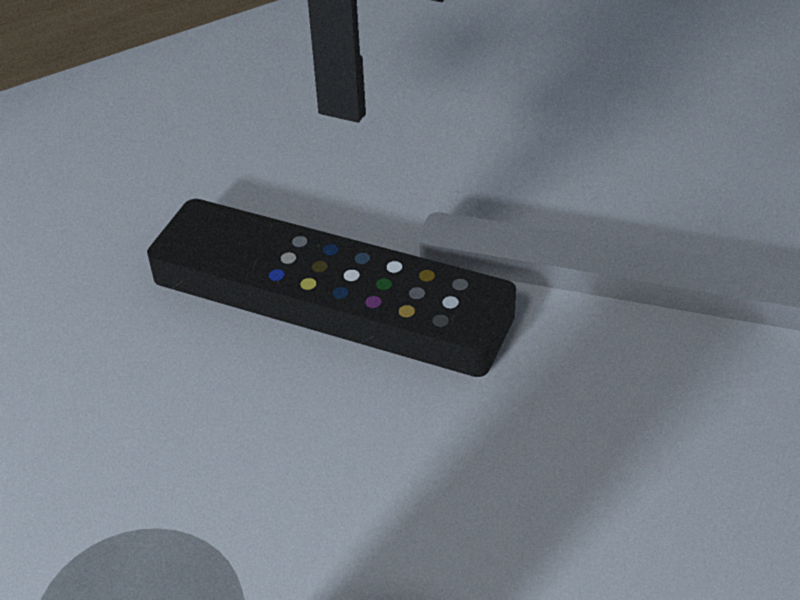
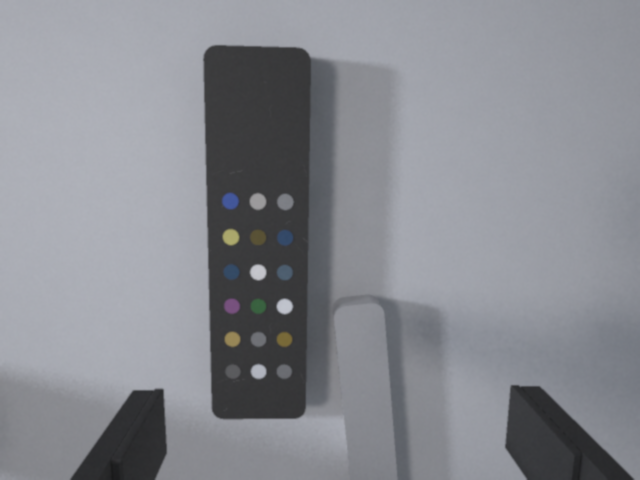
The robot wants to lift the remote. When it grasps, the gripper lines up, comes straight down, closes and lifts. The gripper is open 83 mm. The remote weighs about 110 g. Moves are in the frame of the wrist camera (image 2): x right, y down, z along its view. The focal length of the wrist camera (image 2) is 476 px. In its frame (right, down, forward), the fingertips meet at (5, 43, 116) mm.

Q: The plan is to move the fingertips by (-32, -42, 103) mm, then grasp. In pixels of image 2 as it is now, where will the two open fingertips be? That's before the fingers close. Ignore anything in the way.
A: (168, 242) and (349, 242)

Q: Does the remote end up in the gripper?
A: Yes

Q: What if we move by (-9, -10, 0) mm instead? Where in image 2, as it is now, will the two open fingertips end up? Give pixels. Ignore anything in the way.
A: (126, 379) and (468, 376)

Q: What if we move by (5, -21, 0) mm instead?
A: (186, 332) and (526, 330)

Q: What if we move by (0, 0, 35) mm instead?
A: (201, 378) and (464, 375)

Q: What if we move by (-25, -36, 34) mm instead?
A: (120, 262) and (386, 262)

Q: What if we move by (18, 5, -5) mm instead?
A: (236, 451) and (590, 446)

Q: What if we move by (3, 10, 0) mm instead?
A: (176, 463) and (517, 458)

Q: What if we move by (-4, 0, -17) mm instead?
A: (122, 450) and (520, 444)

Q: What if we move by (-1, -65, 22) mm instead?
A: (187, 162) and (474, 164)
